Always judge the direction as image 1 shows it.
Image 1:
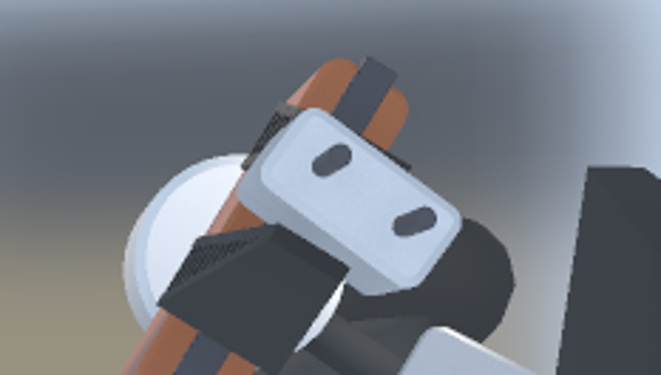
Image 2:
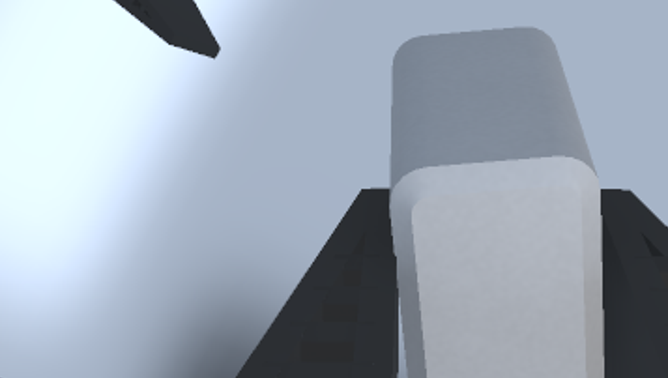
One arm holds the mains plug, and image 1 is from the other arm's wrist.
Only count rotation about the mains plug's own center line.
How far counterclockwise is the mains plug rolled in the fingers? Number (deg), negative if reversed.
-5.2
